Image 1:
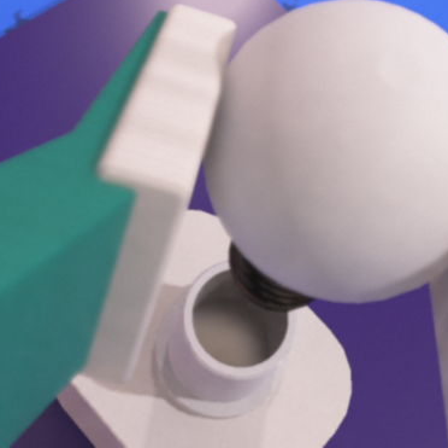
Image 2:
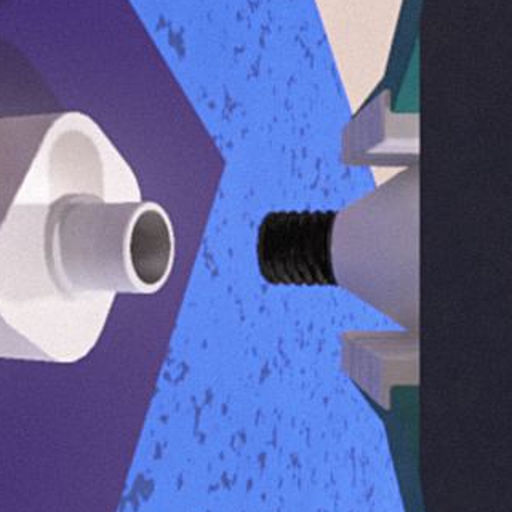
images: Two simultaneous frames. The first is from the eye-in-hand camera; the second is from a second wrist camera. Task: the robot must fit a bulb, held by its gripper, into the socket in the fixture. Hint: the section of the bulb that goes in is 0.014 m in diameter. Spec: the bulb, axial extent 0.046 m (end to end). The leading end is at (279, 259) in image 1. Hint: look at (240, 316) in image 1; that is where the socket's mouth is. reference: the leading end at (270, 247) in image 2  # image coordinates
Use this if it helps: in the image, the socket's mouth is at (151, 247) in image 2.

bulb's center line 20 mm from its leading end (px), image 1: (320, 194)
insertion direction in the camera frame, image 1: [-0.27, 0.58, 0.77]
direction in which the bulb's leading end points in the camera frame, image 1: [-0.27, 0.57, 0.77]
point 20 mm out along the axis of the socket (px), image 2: (243, 247)
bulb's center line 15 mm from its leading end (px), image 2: (349, 248)
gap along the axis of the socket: 26 mm
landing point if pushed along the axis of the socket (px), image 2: (149, 247)
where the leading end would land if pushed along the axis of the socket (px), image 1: (240, 321)
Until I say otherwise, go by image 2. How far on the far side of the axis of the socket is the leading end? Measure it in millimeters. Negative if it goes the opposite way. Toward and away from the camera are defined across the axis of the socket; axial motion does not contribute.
-1
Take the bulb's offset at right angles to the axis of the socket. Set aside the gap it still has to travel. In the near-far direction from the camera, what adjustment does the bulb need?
Move it farther from the camera.
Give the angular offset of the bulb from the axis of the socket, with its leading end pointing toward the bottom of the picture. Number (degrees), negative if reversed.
0
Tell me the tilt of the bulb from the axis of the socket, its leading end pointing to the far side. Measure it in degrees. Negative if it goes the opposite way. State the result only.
0
